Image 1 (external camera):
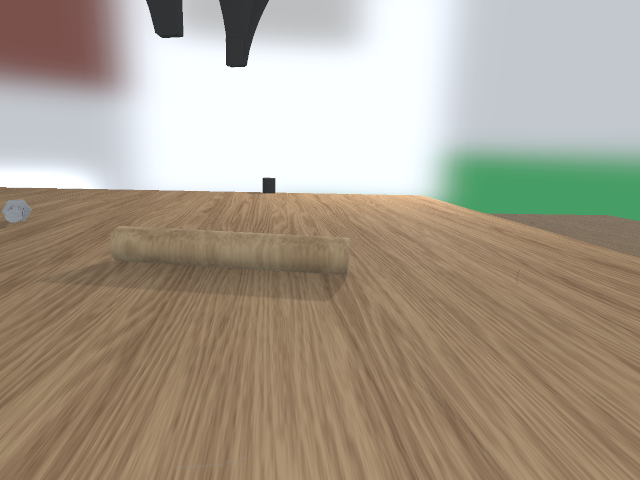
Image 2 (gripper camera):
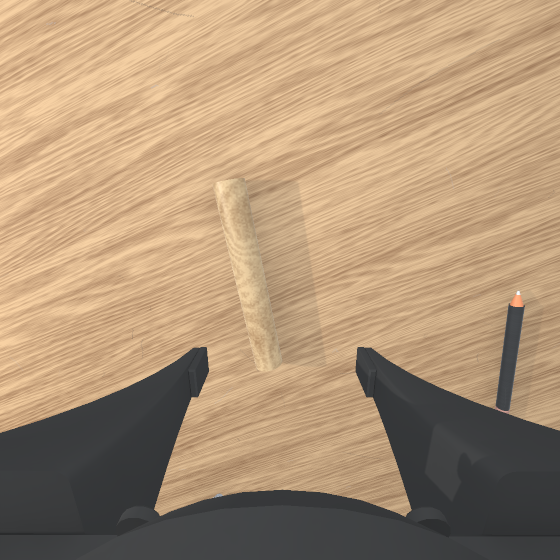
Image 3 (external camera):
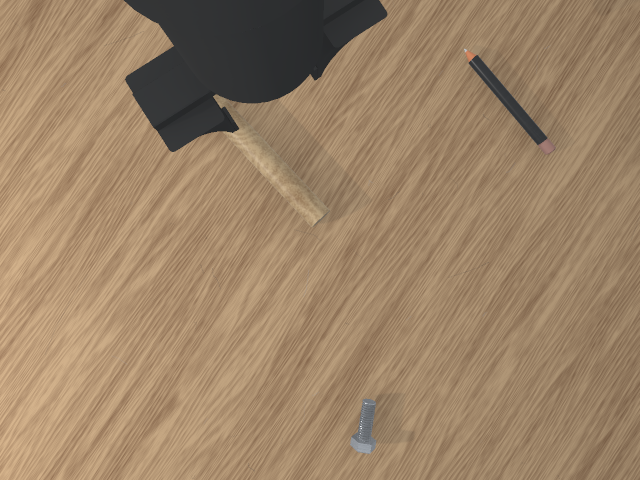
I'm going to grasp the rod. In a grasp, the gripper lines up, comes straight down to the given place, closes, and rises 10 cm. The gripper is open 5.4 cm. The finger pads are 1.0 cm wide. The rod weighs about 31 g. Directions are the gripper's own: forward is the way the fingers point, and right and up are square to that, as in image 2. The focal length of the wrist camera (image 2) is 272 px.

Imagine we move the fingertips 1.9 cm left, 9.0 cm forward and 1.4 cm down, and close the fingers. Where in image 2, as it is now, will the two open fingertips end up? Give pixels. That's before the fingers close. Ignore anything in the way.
[216, 304] and [293, 304]

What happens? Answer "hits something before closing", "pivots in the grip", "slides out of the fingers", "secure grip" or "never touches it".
never touches it
